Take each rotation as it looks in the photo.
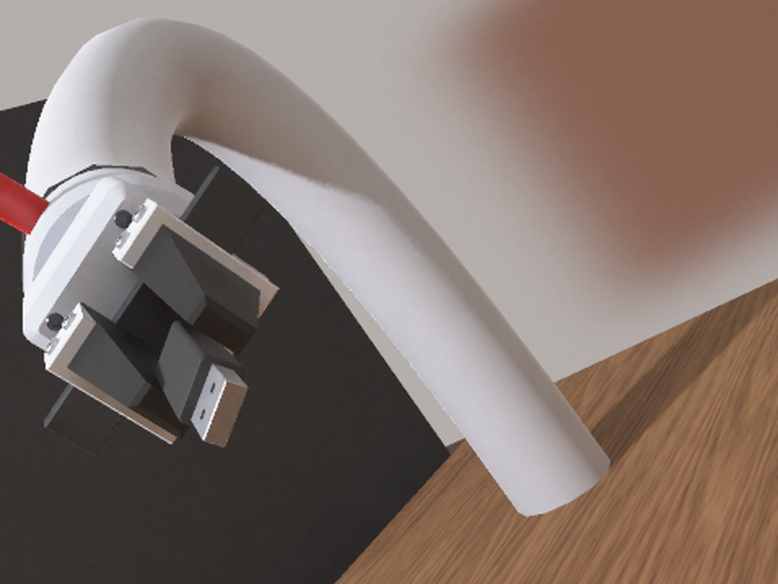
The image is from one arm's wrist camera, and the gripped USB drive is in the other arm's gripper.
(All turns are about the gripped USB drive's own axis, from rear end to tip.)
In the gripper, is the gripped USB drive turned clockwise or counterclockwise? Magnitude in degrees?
Counterclockwise, 14°
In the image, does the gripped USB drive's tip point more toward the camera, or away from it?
Toward
